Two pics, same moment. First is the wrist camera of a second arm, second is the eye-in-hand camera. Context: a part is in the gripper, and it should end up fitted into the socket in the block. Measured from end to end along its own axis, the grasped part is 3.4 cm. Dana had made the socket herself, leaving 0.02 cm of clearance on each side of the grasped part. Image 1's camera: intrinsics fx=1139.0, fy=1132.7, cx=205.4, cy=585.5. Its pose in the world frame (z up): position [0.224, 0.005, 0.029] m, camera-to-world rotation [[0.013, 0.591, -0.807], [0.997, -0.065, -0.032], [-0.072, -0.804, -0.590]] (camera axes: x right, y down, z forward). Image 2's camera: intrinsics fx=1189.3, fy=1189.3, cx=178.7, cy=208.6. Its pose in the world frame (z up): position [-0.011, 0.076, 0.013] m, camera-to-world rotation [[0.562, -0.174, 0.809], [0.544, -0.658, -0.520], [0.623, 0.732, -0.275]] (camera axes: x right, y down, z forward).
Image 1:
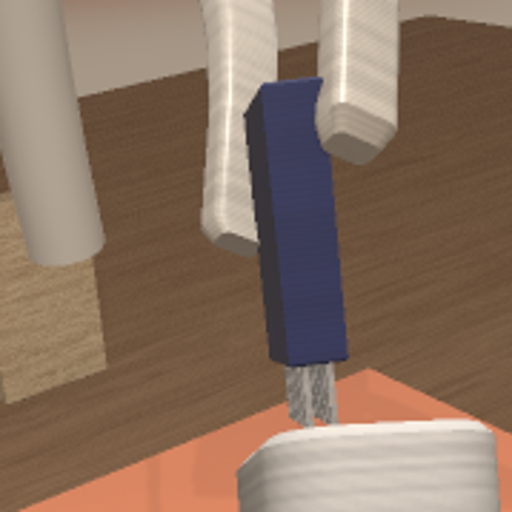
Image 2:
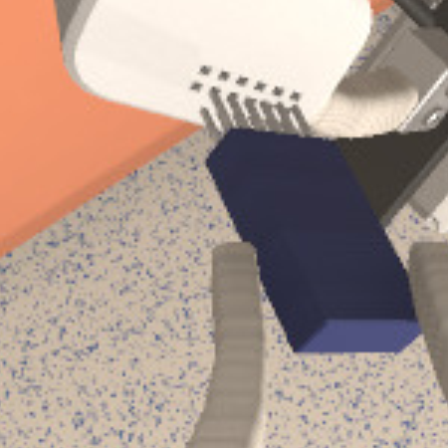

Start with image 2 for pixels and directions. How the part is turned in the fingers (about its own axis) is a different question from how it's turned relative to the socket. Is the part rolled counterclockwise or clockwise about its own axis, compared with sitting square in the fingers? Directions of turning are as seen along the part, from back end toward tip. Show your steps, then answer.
Across its tip, its midline runs from (242, 116) to (256, 98)
Square in the fingers, that would run from (248, 116) to (250, 99)
So it's rolled about 31° clockwise
=> clockwise

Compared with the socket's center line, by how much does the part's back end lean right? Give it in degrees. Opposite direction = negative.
7

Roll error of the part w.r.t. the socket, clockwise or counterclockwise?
clockwise

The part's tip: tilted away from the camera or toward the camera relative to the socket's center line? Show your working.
If it were straight, the part would be seen about 41° from end-on
It's seen about 55° from end-on
Its back end leans 55 - 41 = 14° away from the camera, so its tip points toward the camera
=> toward

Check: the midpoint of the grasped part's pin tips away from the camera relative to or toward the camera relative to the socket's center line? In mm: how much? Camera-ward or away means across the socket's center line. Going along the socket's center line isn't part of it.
away, 0.9 mm

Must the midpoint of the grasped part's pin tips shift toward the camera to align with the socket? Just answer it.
yes
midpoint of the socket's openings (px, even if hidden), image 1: (320, 439)
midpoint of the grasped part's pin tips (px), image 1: (312, 421)
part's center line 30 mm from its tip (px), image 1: (284, 133)
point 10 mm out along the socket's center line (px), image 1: (314, 349)
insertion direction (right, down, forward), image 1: [0.07, 1.00, -0.01]
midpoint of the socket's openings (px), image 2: (246, 92)
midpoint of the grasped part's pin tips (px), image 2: (249, 107)
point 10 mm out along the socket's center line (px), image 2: (263, 145)
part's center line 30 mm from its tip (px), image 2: (352, 309)
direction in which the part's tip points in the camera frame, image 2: [-0.34, -0.78, 0.53]
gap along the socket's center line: 1.9 mm
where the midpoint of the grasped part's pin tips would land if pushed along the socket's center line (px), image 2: (246, 97)
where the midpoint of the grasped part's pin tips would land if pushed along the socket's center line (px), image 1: (313, 439)
